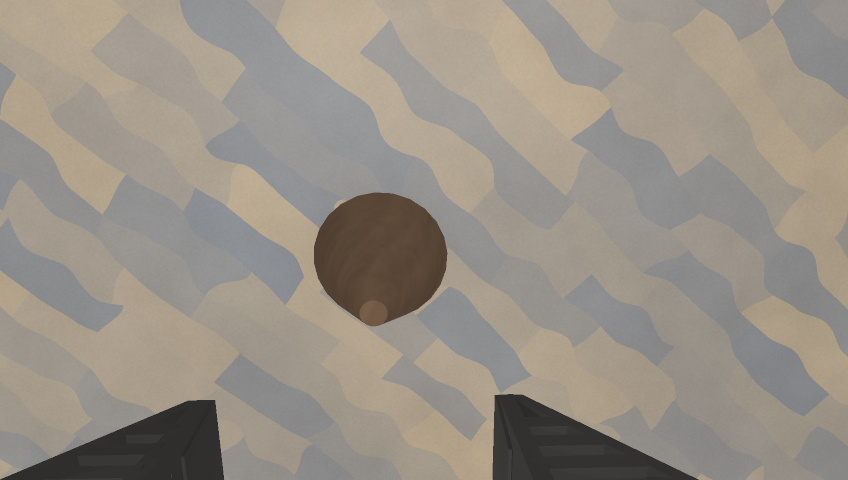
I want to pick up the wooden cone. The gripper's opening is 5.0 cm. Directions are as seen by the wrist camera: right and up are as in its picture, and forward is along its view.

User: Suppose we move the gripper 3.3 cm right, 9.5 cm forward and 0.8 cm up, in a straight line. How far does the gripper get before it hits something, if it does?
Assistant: About 6.8 cm

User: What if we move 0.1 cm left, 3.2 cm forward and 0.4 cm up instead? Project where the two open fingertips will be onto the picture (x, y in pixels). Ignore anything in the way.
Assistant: (258, 379) and (472, 375)

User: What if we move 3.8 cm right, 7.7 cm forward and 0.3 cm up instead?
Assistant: (425, 352) and (588, 350)

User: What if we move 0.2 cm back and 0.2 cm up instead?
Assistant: (217, 436) and (494, 430)

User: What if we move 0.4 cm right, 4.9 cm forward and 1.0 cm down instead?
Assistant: (295, 421) and (487, 417)

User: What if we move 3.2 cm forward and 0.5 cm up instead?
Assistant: (264, 377) and (478, 373)

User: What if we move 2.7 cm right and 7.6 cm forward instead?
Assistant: (388, 361) and (552, 359)

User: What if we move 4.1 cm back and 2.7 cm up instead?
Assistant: (108, 328) and (531, 321)
